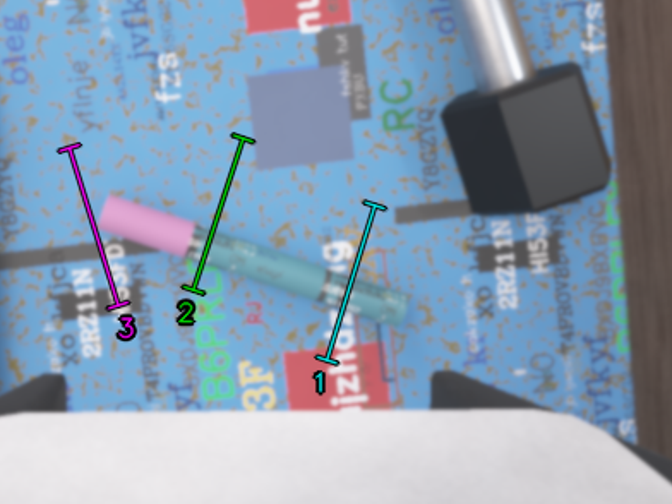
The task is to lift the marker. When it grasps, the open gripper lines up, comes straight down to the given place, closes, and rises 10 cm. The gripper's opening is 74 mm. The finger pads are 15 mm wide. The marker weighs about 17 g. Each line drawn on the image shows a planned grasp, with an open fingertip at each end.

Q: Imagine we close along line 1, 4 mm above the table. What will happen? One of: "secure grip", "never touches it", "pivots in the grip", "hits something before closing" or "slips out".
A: secure grip
